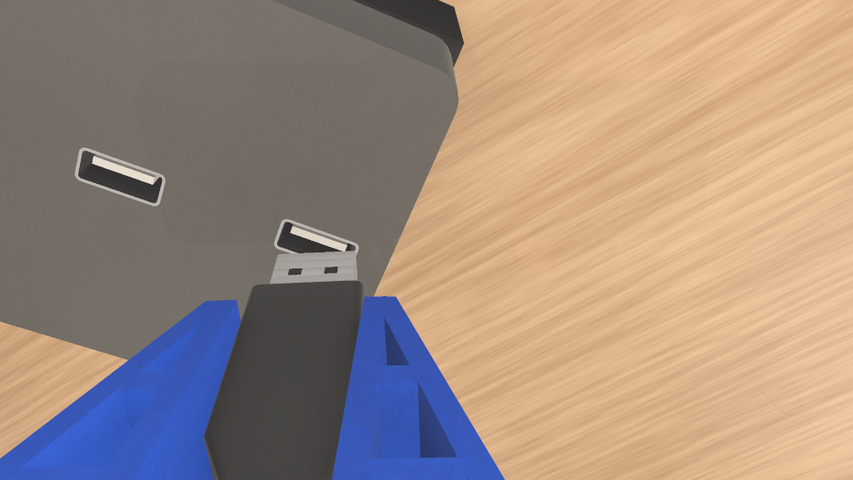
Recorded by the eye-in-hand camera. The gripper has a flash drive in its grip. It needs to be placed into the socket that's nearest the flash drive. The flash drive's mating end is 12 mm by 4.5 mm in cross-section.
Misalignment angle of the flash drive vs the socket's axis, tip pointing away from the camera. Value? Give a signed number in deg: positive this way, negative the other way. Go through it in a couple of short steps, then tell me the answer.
If it were straight, the flash drive would be seen about 31° from end-on
It's seen about 31° from end-on
Its back end leans 31 - 31 = 0°
Answer: 0
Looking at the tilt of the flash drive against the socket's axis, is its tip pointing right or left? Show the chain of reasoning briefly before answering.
Tip at [318, 264]
30 mm back along its center line: [295, 394]
If it were straight, that would be at [285, 391]
The difference has a component of 10.0 px right
At about 8.59 px/mm, that's 10.0 / 8.59 = 1.2 mm
Its back end leans asin(1.2 / 30) = 2° that way, so its tip points left
Answer: left
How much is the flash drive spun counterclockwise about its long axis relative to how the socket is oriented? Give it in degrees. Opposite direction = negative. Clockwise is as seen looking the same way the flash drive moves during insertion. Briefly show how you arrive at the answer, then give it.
Across its tip, its midline runs from [279, 265] to [356, 262]
Matched to the socket, that would run from [280, 252] to [354, 276]
So it's rolled about 24° counterclockwise
Answer: +24
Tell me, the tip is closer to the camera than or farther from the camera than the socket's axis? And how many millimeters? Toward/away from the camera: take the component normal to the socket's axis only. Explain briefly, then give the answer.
Tip at [318, 264], socket at [316, 245]
Gap along the axis ≈ 8.2 mm
Pushed straight in, it lands at [324, 239]
Its miss has a component of 7.8 px closer to the camera
Scale that way ≈ 5.25 px/mm
Offset = 7.8 / 5.25 = 1.5 mm
Answer: closer, 1.5 mm
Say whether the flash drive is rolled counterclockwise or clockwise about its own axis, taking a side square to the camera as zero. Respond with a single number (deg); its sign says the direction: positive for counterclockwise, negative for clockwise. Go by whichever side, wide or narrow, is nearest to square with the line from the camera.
+14
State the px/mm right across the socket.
6.1
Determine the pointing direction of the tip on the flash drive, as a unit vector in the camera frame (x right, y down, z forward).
[-0.05, -0.48, 0.88]
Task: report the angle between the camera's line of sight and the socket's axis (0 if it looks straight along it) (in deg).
30°
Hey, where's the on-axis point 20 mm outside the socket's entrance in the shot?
[298, 313]
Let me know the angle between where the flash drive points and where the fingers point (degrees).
2°
